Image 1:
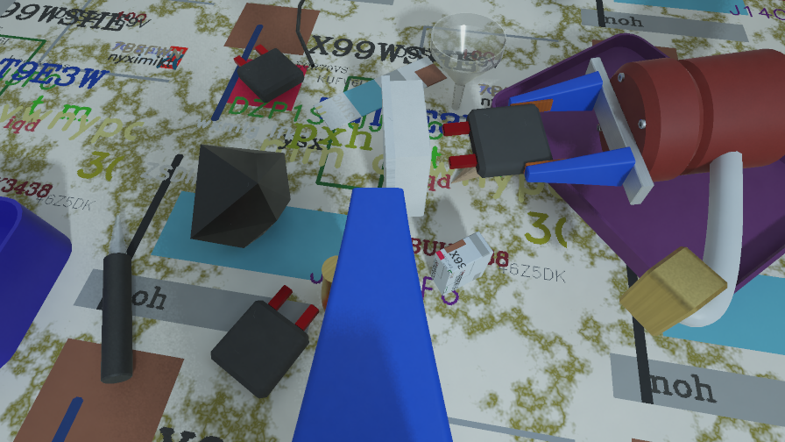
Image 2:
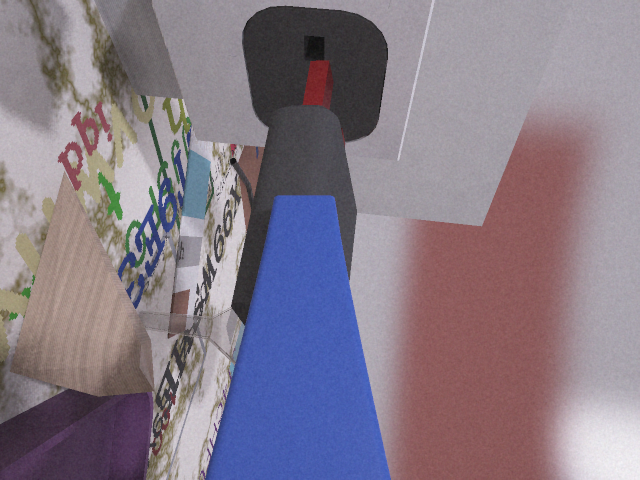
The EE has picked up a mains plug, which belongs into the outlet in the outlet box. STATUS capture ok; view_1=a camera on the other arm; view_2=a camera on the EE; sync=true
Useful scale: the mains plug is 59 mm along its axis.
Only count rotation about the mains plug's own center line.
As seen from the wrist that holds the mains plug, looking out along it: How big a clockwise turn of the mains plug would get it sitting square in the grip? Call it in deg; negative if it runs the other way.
9
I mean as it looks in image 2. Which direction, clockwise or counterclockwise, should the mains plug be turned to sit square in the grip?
Clockwise
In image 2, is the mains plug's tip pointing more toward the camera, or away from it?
Away
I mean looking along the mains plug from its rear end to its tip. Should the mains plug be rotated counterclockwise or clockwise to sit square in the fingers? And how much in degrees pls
Clockwise, 9 deg
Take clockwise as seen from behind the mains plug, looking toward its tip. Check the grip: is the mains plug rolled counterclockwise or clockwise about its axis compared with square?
Counterclockwise
